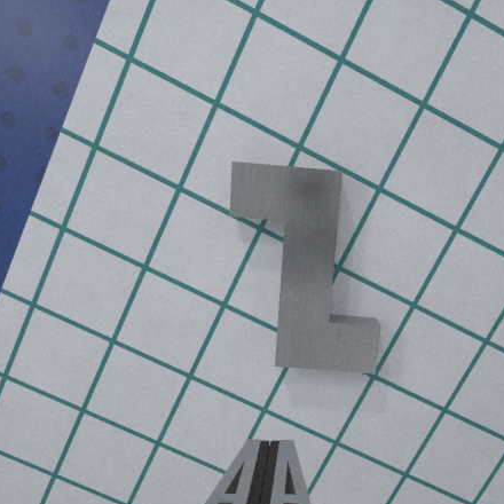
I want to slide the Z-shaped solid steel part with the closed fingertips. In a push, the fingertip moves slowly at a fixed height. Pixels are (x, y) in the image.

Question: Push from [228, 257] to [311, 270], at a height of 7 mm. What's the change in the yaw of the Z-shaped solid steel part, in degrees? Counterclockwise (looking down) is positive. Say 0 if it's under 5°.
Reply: 0
